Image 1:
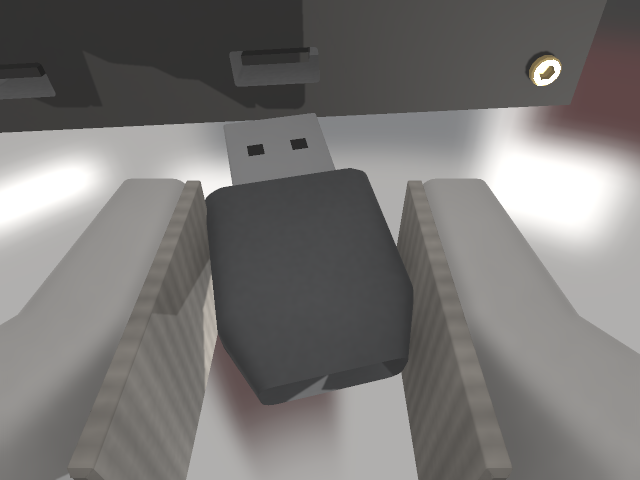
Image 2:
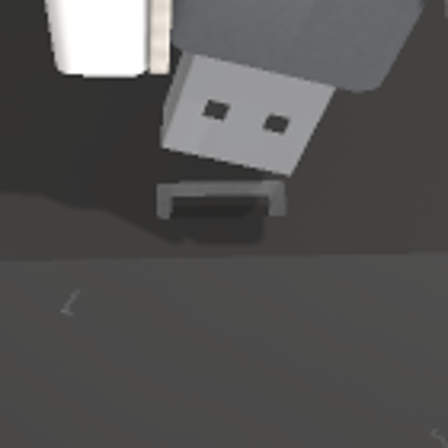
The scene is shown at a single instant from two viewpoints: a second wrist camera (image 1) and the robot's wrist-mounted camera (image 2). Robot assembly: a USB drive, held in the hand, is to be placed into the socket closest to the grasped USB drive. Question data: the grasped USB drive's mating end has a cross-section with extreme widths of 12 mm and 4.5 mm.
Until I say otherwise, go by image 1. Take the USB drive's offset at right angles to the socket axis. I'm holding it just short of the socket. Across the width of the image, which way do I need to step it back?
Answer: To the left.
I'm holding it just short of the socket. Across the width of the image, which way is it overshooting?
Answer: To the right.
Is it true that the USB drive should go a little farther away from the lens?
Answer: No
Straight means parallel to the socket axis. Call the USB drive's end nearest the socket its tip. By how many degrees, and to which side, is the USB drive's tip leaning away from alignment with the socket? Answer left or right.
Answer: 17 degrees, left
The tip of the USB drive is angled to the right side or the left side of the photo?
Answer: It is angled to the left side.
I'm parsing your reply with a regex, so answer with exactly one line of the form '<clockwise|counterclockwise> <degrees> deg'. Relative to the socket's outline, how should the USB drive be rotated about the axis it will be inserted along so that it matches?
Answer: counterclockwise 3 deg
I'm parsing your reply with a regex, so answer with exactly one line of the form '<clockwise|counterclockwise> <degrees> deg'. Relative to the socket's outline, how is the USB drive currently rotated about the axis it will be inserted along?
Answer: clockwise 3 deg
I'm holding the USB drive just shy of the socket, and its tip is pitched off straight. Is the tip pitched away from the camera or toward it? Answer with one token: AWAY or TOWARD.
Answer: TOWARD
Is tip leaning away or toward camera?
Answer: toward
